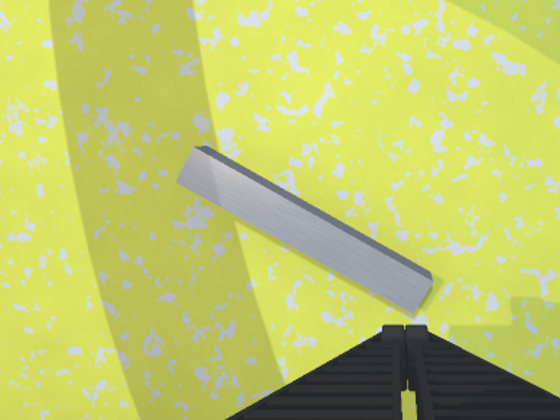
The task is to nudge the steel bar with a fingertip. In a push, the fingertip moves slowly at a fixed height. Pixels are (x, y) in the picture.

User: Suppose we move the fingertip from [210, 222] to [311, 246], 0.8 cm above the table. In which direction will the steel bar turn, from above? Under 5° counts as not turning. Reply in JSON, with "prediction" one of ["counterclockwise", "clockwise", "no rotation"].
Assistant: {"prediction": "no rotation"}
